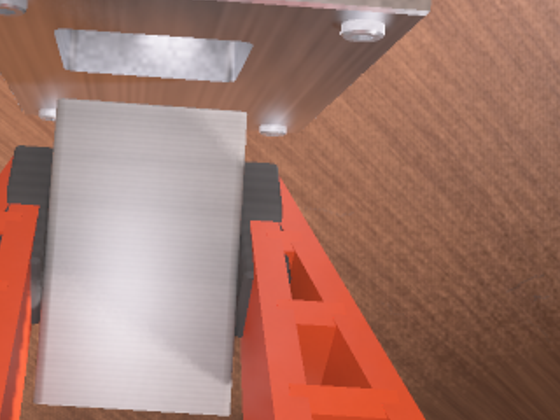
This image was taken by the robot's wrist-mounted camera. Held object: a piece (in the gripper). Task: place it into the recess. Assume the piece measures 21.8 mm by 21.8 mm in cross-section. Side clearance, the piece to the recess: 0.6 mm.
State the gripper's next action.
It's lined up and straight, so push it straight in.
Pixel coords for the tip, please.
(149, 120)
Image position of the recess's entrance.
(151, 57)
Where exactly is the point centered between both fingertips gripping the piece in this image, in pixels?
(144, 185)
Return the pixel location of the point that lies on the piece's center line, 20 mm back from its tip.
(138, 282)
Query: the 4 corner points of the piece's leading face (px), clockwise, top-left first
(56, 97), (248, 111), (227, 139), (65, 127)
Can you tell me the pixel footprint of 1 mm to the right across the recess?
8.0
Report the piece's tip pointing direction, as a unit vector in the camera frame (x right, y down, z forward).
[0.07, -0.99, 0.11]
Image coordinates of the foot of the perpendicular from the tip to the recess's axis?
(147, 120)
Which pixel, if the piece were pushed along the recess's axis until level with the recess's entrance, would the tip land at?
(153, 57)
